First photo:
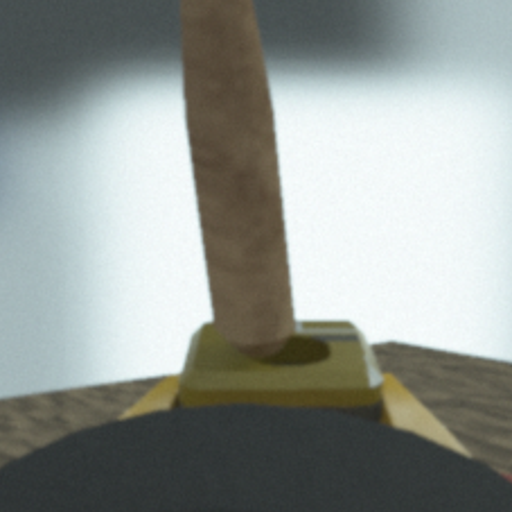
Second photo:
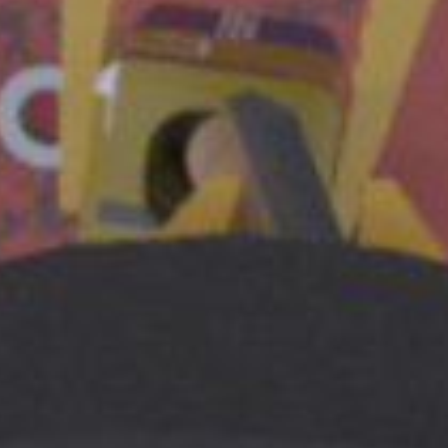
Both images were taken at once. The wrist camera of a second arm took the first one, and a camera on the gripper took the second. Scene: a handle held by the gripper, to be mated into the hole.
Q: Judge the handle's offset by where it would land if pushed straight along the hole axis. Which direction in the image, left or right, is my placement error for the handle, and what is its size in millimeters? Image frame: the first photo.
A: Left, 5.4 mm

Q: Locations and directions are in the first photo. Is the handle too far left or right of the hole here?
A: left

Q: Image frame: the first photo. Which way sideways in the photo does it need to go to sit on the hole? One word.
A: right

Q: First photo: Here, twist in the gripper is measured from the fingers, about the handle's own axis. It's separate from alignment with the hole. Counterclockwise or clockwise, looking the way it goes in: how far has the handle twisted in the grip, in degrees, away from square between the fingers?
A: counterclockwise, 22 degrees

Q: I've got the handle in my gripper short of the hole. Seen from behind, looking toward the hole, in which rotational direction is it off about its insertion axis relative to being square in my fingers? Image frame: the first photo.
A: Counter-clockwise

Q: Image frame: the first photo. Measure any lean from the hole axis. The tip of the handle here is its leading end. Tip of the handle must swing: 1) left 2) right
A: 1

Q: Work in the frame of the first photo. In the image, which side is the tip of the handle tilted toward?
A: Right

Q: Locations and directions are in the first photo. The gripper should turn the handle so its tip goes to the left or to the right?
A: So the tip goes to the left.

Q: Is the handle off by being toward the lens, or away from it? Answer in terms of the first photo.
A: Toward the lens, 2.1 mm.

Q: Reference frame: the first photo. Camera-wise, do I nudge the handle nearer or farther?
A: farther

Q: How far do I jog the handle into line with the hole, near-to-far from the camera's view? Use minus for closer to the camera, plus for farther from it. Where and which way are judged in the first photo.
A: +2.1 mm

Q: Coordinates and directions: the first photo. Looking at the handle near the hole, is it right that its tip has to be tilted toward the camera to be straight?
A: Yes

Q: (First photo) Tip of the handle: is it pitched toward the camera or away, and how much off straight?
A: Away, 11°

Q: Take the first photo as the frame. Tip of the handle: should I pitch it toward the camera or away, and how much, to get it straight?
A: Toward, 11°

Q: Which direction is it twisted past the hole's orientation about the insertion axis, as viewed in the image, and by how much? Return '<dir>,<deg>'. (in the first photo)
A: counterclockwise,30
